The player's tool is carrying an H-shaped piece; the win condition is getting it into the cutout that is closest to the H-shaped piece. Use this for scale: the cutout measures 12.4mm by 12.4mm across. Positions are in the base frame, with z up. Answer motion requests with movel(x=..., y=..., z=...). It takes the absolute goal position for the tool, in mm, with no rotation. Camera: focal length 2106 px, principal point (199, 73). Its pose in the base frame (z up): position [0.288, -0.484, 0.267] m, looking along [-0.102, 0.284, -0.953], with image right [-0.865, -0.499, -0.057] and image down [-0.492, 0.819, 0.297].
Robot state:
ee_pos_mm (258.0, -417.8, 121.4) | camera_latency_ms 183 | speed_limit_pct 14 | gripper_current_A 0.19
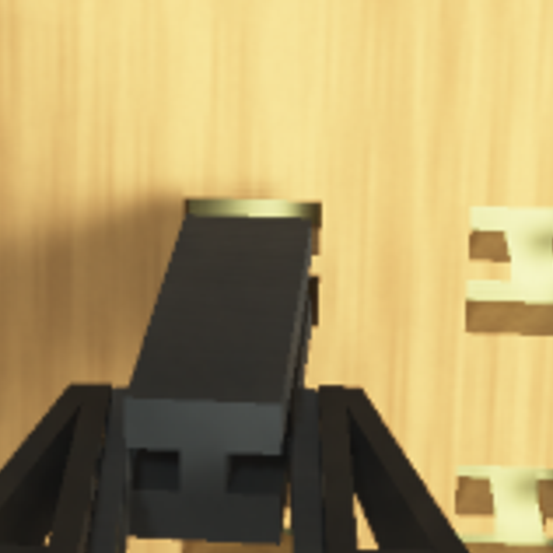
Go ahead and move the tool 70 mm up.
movel(x=258.0, y=-417.8, z=191.4)

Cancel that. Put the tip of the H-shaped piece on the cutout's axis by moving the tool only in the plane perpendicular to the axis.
movel(x=256.8, y=-415.9, z=121.4)
